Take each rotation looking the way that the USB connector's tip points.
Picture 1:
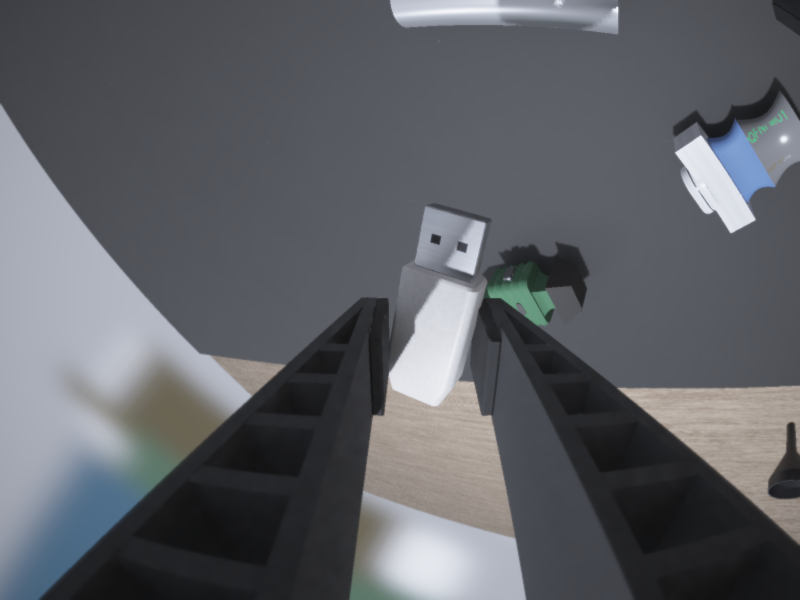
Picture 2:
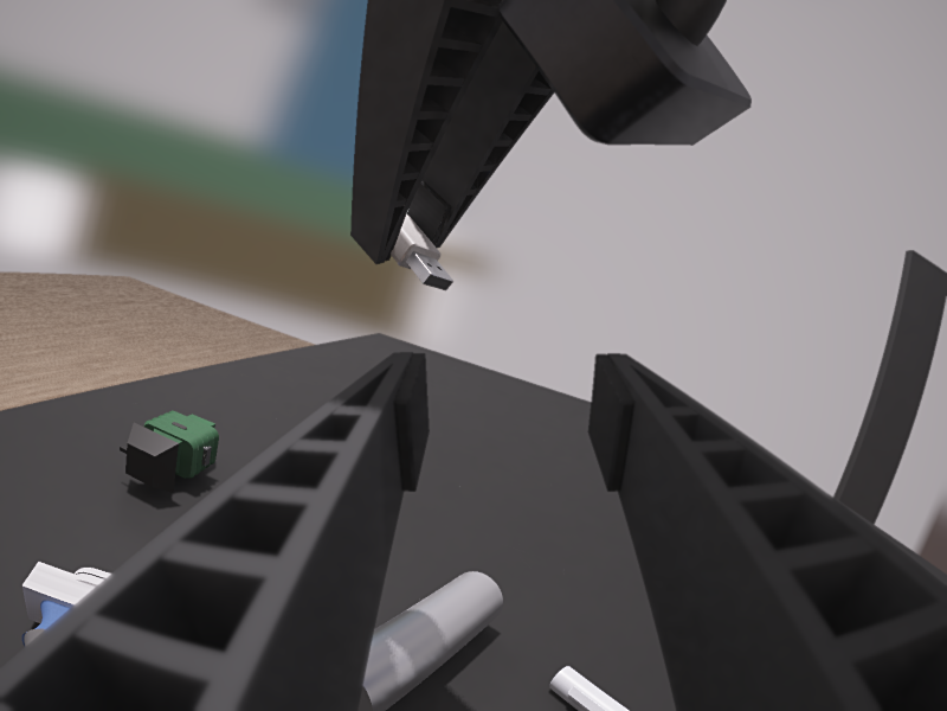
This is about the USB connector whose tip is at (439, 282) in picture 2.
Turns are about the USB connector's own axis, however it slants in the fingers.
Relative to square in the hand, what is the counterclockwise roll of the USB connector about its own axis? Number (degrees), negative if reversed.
+24
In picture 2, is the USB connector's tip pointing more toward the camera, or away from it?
Toward
